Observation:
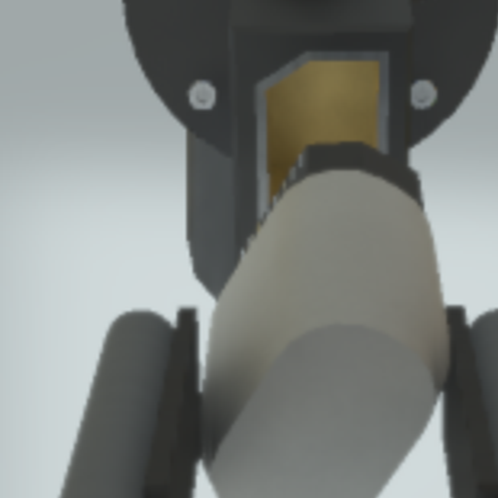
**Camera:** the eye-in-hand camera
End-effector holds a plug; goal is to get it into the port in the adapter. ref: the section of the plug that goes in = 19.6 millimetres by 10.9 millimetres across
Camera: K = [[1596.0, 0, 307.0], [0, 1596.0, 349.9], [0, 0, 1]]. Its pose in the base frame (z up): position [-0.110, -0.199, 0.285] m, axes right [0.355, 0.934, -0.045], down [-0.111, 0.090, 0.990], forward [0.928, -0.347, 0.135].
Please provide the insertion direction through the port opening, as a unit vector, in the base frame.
[0.86, -0.34, -0.37]
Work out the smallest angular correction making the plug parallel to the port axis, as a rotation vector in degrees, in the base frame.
[1, 1, 0]
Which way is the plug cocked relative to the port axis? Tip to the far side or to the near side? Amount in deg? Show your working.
Tip at [320, 225]
30 mm back along its center line: [321, 371]
If it were straight, that would be at [320, 379]
The difference has a component of 7.2 px to the near side
At about 10.38 px/mm, that's 7.2 / 10.38 = 0.7 mm
Its rear end leans asin(0.7 / 30) = 1° that way, so its tip points to the far side
So: Far side, 1 degree
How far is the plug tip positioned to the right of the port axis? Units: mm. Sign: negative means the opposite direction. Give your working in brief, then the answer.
Tip at [320, 225], port at [322, 153]
Gap along the axis ≈ 13.4 mm
Pushed straight in, it lands at [319, 171]
Its miss has a component of 2.4 px left
Scale that way ≈ 9.39 px/mm
Offset = 2.4 / 9.39 = 0.3 mm
So: -0.3
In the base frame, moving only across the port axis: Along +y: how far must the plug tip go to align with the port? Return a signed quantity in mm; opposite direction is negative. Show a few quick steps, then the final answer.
Move right ≈ 0.3 mm, along [0.35, 0.94, -0.05]
Move to the far side ≈ -2.2 mm, along [0.37, -0.09, 0.93]
y: 0.3 × 0.94 + -2.2 × -0.09 = 0.5 mm
So: 0.5
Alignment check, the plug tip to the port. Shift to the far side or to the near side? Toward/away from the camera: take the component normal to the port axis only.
Near side
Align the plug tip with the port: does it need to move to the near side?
Yes
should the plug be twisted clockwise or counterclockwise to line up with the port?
counterclockwise
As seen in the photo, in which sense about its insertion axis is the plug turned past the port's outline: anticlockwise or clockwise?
clockwise
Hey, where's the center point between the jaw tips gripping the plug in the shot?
[321, 369]
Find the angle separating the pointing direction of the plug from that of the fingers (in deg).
3 degrees
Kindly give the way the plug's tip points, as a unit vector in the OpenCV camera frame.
[0.00, -0.47, 0.88]
